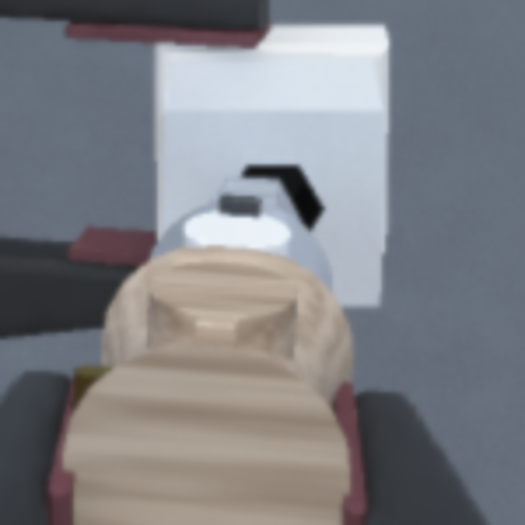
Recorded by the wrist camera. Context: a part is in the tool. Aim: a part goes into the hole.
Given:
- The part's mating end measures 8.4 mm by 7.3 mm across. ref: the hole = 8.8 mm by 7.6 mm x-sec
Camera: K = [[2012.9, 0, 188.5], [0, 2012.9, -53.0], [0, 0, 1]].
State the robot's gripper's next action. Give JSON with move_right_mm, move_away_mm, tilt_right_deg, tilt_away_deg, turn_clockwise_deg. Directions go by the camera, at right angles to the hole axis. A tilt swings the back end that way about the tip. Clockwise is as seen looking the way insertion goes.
{"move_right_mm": 1.8, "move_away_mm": -0.1, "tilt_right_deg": 3, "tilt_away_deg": -1, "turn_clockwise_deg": -3}
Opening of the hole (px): (272, 208)
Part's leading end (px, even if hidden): (251, 218)
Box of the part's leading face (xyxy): [205, 177, 297, 260]
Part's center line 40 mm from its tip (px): (213, 429)
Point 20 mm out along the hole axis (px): (274, 294)
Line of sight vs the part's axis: 20°
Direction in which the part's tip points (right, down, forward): [0.09, -0.20, 0.98]
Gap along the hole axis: 2.6 mm
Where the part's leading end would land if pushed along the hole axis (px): (251, 209)
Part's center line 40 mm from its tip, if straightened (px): (248, 424)
